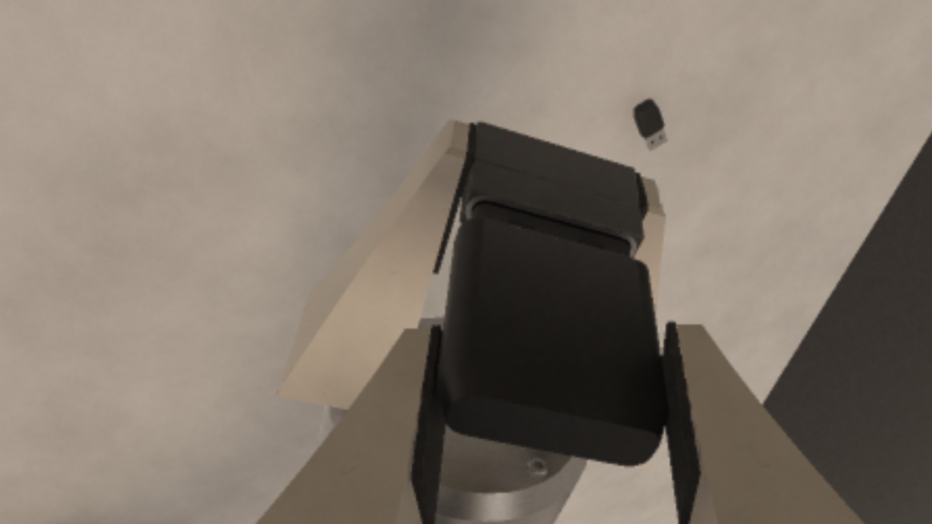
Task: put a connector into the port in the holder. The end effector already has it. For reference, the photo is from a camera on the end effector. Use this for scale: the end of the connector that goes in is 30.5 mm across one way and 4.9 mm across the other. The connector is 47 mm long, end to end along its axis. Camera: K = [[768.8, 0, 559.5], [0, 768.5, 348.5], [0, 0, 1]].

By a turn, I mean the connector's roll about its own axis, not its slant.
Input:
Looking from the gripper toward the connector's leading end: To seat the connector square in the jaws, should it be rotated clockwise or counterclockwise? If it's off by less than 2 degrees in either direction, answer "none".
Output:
Counterclockwise
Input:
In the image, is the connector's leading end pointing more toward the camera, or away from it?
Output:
Away
